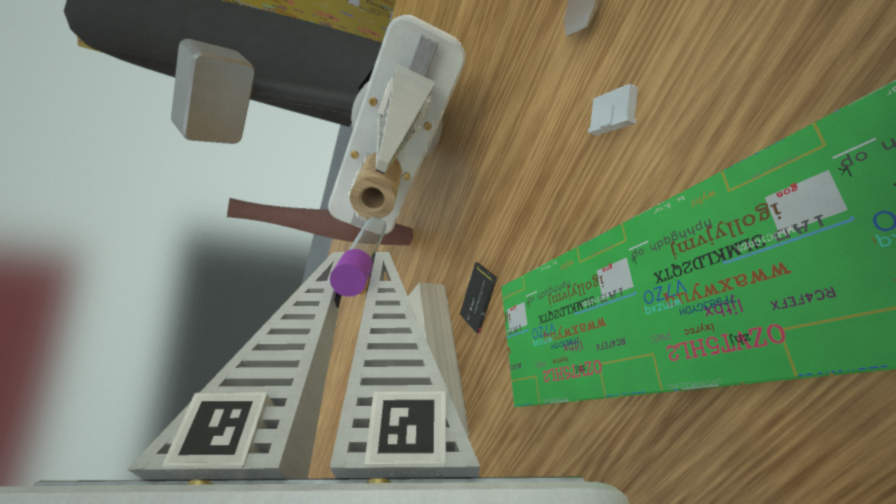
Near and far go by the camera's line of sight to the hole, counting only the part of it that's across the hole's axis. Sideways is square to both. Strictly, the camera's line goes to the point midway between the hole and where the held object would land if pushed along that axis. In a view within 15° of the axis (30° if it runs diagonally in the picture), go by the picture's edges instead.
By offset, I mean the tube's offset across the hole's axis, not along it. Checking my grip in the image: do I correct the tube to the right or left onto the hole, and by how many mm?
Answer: Left, 5 mm

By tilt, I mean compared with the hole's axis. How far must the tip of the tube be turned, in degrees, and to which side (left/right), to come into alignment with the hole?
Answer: 4.0 degrees, left

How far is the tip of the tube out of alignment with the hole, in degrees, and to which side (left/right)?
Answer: 4.0 degrees, right

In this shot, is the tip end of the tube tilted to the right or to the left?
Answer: It's tilted to the right.

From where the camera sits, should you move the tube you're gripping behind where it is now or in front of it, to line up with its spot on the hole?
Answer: In front

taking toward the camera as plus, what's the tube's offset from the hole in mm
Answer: -11 mm

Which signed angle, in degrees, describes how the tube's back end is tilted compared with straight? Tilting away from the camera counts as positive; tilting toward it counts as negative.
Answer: -9.0°

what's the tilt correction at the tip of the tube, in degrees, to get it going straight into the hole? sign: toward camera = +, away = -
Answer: +9.0°
